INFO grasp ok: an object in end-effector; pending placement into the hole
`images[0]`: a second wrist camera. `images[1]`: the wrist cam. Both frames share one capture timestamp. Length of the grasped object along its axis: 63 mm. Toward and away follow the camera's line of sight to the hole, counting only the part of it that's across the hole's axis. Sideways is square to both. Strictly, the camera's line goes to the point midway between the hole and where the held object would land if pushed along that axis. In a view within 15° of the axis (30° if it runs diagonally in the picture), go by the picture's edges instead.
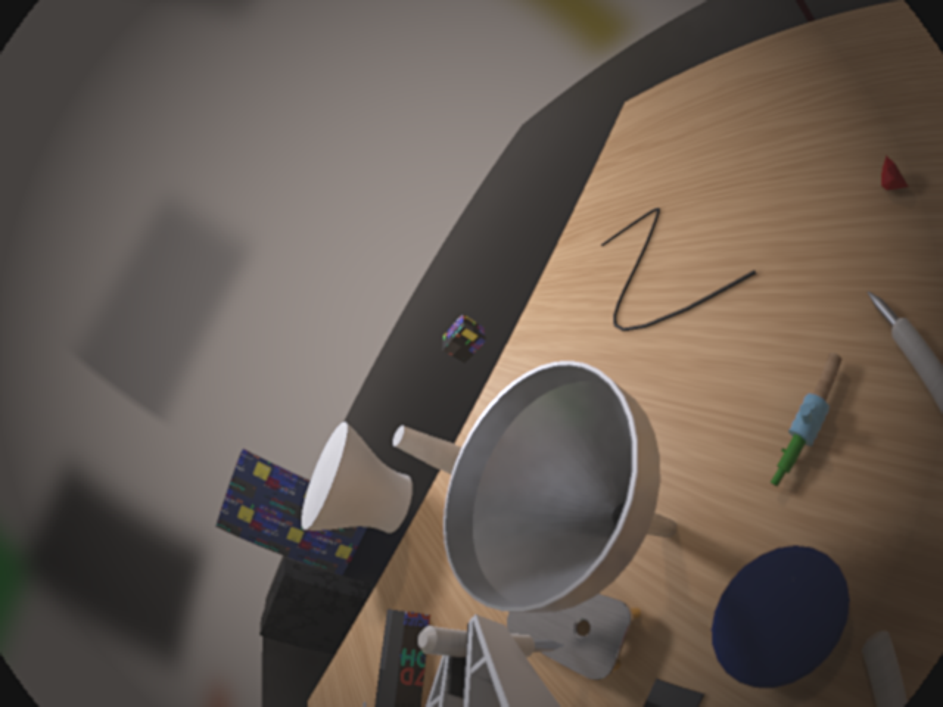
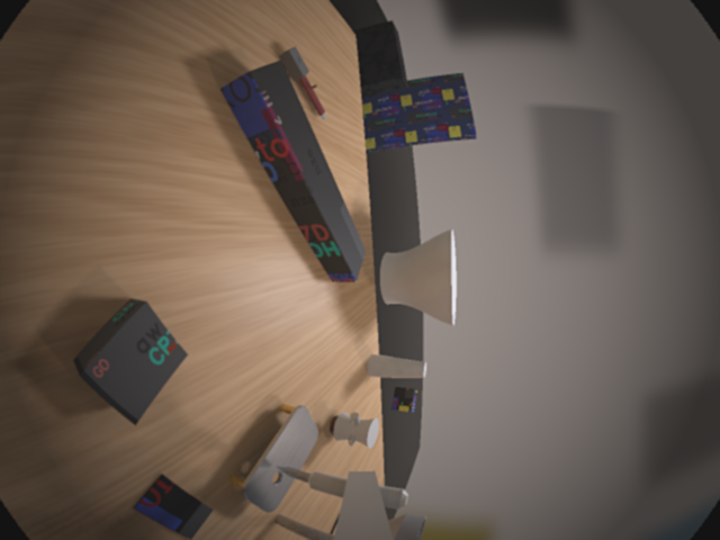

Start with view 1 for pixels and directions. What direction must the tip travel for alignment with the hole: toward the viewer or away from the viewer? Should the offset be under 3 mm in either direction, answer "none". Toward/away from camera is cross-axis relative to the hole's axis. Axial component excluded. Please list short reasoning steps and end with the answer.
View 1: tip at (563, 645), hole at (581, 628)
View 2: tip at (277, 466), hole at (277, 478)
Let g be the gap along the axis, d the offset away from view 1's camera, and s the offset downward in view 1
s ≈ 6.6 mm
In view 1 it looks 7.4 mm out along the axis: 0.58 g + 0.81 d - 0.03 s = 7.4
In view 2 it looks -2.6 mm out along the axis: 0.85 g - 0.15 d - 0.5 s = -2.6
Solving: g = 2.2 mm, d = 7.8 mm
Final answer: Toward
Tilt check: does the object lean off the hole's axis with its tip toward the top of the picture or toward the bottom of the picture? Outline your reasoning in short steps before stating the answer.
Tip at (563, 645)
50 mm back along its center line: (458, 643)
If it were straight, that would be at (461, 649)
The difference has a component of 6.1 px toward the top of the picture
At about 2.84 px/mm, that's 6.1 / 2.84 = 2.1 mm
Its rear end leans asin(2.1 / 50) = 2° that way, so its tip points toward the bottom of the picture
Final answer: Down
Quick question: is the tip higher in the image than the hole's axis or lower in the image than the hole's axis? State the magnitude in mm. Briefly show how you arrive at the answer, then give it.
Tip at (563, 645), hole at (581, 628)
Gap along the axis ≈ 2.2 mm
Pushed straight in, it lands at (566, 644)
Its miss has a component of 14.9 px toward the bottom of the picture
Scale that way ≈ 2.25 px/mm
Offset = 14.9 / 2.25 = 6.6 mm
Final answer: Lower, 6.6 mm
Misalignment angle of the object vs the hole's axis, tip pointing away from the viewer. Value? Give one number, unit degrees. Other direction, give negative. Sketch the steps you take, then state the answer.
Tip at (563, 645)
50 mm back along its center line: (458, 643)
If it were straight, that would be at (461, 649)
The difference has a component of 3.6 px away from the viewer
At about 1.9 px/mm, that's 3.6 / 1.9 = 1.9 mm
Its rear end leans asin(1.9 / 50) = 2° that way, so its tip points toward the viewer
Final answer: -2
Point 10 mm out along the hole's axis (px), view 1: (566, 629)
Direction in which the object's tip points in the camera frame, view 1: [0.81, 0.48, 0.34]
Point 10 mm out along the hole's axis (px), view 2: (293, 485)
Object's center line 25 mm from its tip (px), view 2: (322, 482)
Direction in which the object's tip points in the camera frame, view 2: [-0.94, 0.03, 0.33]
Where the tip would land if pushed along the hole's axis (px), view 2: (273, 465)
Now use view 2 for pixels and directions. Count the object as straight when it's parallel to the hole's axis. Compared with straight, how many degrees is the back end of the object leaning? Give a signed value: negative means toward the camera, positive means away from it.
+2°
